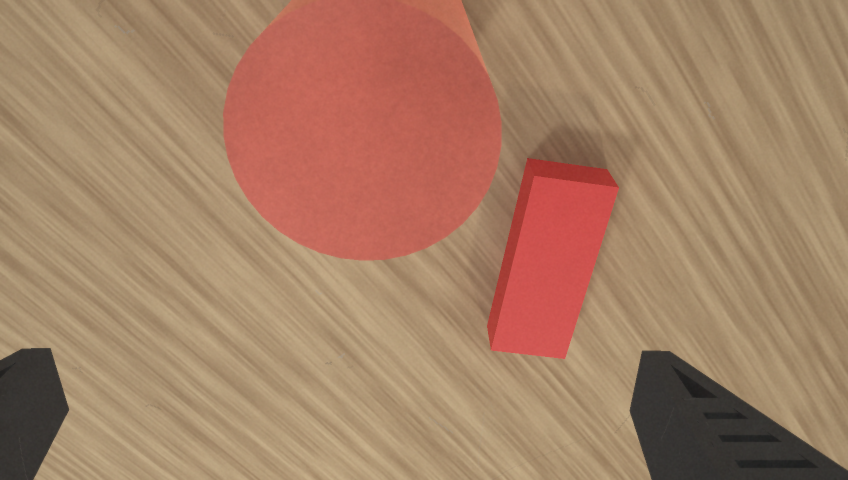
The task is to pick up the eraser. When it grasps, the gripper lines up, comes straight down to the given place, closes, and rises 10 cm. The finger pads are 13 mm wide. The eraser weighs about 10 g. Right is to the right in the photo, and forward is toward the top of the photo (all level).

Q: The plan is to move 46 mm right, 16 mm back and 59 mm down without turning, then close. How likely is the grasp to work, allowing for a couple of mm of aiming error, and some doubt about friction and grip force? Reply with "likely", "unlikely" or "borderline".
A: borderline
